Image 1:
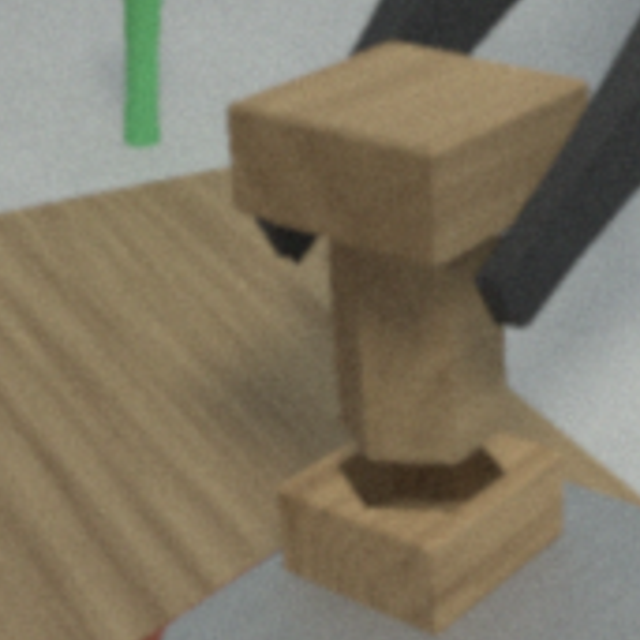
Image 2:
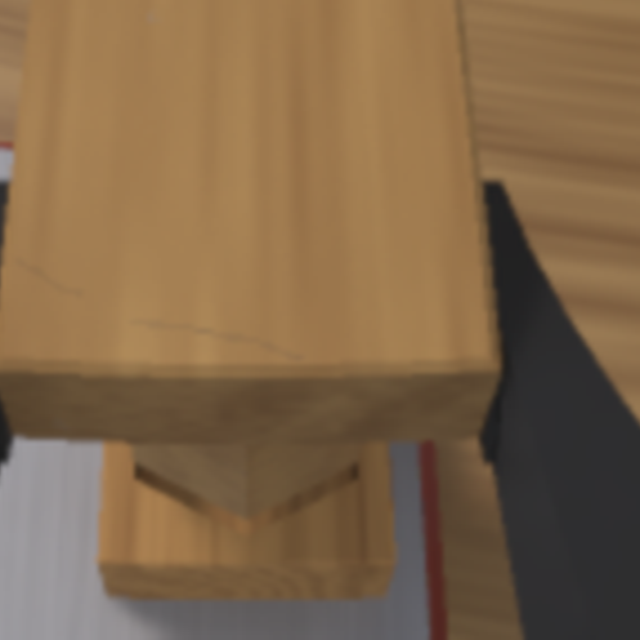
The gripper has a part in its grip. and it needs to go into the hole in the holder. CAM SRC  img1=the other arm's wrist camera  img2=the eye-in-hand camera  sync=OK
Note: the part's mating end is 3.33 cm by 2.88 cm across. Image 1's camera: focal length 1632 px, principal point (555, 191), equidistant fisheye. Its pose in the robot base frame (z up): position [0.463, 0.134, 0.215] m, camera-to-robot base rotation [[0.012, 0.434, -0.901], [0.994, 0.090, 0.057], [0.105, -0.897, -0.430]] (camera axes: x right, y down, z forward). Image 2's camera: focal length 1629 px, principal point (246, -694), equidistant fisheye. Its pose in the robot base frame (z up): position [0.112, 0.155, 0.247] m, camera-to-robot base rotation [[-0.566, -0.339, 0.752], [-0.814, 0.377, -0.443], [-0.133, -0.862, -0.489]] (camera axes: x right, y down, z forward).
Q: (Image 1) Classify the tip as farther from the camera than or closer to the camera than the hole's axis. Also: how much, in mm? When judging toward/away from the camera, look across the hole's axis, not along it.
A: Farther, 0.9 mm
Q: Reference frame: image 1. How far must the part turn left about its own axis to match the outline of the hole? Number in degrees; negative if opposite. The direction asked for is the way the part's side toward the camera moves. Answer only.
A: 0
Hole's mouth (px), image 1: (421, 470)
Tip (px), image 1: (422, 424)
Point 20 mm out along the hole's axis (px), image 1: (416, 381)
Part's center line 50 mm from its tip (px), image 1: (412, 185)
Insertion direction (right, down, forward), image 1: [0.00, 0.93, 0.36]
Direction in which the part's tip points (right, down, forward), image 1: [0.00, 0.93, 0.36]
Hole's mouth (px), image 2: (246, 425)
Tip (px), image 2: (246, 408)
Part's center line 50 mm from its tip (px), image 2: (246, 247)
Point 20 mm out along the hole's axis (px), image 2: (246, 373)
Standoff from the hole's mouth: 9.9 mm
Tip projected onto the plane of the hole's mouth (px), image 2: (246, 432)
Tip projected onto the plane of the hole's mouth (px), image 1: (424, 467)
